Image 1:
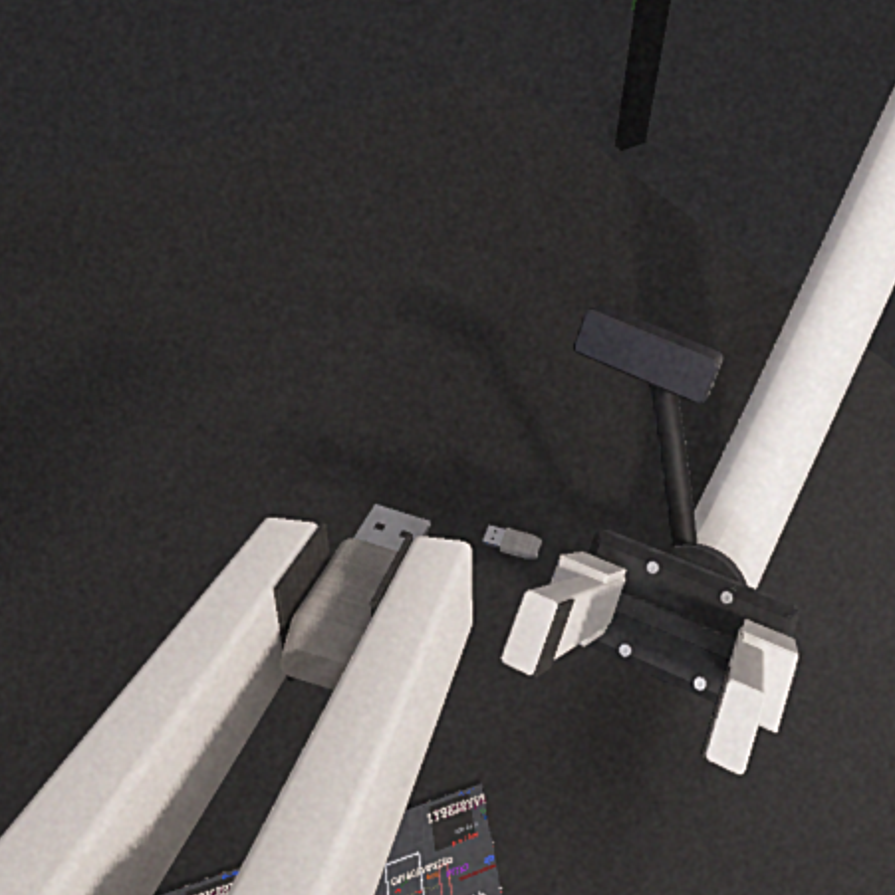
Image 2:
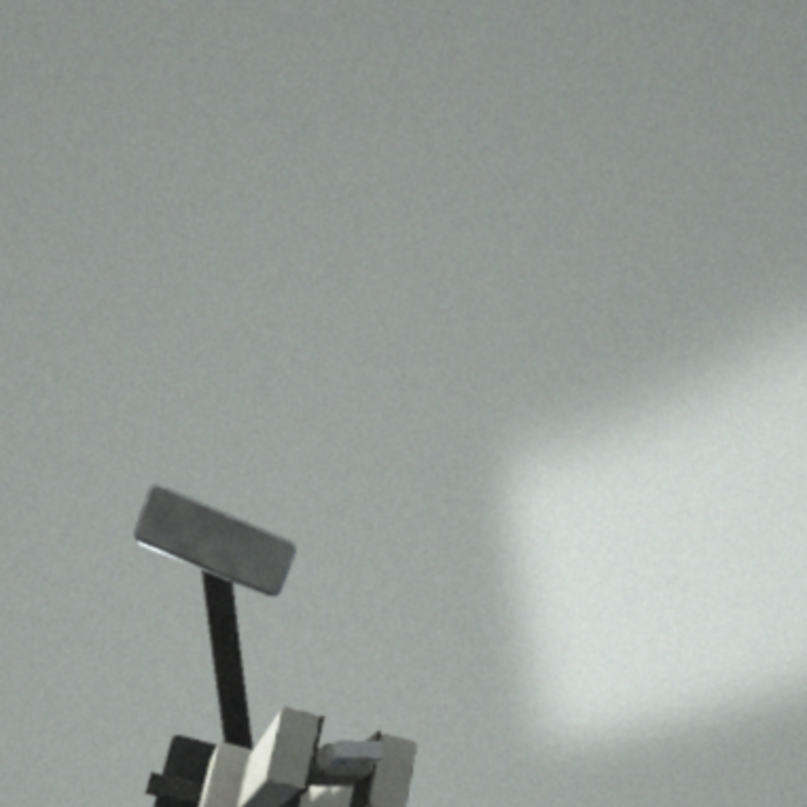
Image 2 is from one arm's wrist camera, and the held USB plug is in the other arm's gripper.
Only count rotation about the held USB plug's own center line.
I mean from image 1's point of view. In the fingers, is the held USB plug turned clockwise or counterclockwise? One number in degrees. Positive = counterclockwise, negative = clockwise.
-13

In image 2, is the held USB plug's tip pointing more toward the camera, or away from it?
toward
